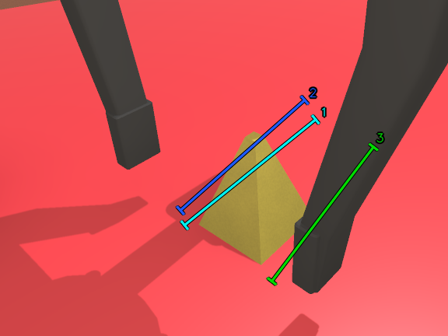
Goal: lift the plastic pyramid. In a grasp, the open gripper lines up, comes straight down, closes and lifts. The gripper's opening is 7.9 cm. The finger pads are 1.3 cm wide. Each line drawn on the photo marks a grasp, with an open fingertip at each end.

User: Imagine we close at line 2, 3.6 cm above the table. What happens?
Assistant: It's held firmly, and lifts cleanly.
